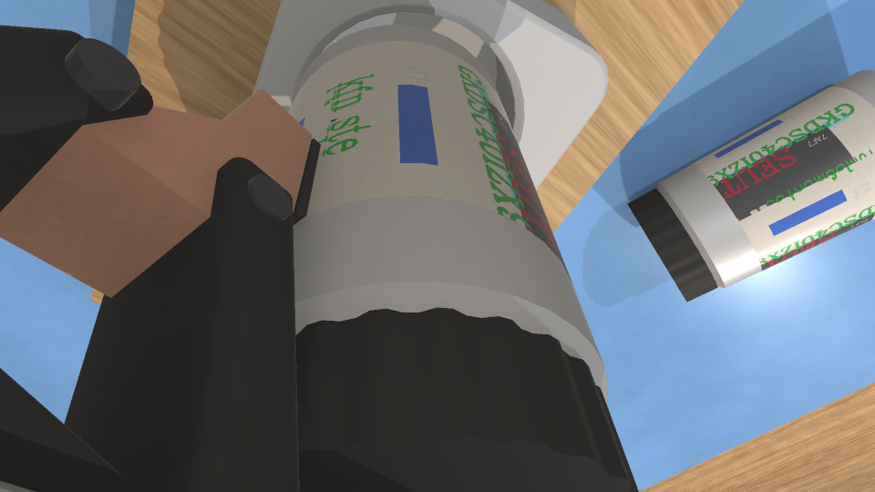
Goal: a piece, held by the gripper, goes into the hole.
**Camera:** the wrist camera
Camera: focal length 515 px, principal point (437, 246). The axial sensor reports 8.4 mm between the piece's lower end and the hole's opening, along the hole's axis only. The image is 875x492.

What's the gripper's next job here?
Move the piece 3 mm right and 4 mm away from the camera. Then push it straight in.
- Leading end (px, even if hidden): (398, 129)
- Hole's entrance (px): (409, 127)
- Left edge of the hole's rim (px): (301, 131)
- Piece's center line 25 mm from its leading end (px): (400, 191)
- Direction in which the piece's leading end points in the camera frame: [-0.07, -0.64, 0.76]
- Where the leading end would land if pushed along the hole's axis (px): (398, 112)
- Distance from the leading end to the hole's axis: 5 mm
